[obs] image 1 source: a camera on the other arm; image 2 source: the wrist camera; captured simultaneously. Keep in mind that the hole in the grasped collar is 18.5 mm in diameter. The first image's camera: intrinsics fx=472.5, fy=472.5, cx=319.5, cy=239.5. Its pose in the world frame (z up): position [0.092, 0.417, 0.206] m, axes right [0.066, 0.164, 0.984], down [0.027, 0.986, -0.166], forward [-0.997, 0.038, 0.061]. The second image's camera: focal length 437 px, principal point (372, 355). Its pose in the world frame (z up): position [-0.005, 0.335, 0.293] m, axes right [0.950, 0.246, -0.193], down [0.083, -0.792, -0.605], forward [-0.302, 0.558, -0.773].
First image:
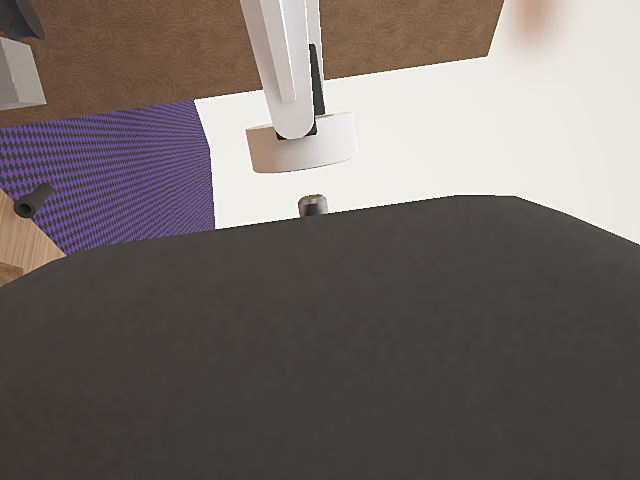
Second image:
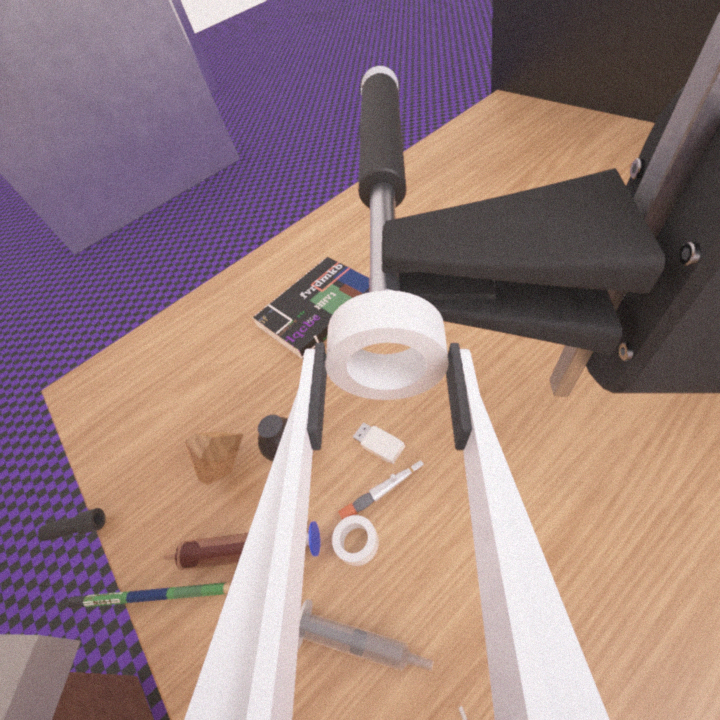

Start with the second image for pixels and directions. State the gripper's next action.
It's lined up and straight, so guide it straight on.
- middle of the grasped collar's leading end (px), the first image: (305, 162)
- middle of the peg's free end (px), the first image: (311, 196)
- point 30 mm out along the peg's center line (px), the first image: (292, 82)
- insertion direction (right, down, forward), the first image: [0.15, 0.95, 0.29]
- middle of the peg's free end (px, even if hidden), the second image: (385, 303)
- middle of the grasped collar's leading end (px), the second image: (385, 331)
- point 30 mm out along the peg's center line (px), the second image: (387, 403)
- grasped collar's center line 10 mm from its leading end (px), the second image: (386, 364)
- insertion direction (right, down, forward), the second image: [0.00, -0.80, 0.61]
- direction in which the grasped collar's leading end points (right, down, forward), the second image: [0.00, -0.80, 0.61]
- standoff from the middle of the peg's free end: 0.0095 m
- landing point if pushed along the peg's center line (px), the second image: (385, 303)
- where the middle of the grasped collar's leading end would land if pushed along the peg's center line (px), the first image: (311, 196)
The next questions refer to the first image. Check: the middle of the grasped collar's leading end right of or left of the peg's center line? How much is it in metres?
0.0000 m
